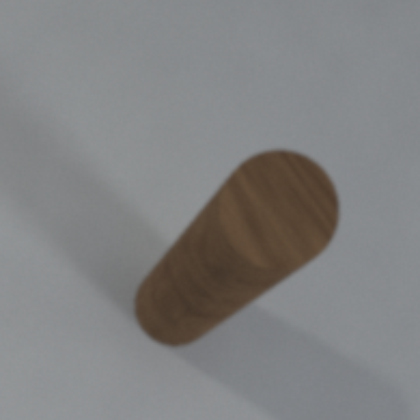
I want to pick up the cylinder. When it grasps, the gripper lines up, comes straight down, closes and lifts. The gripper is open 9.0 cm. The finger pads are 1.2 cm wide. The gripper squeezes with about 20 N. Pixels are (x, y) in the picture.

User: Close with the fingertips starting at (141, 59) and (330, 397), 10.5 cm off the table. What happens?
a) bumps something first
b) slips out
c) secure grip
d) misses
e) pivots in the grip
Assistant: d
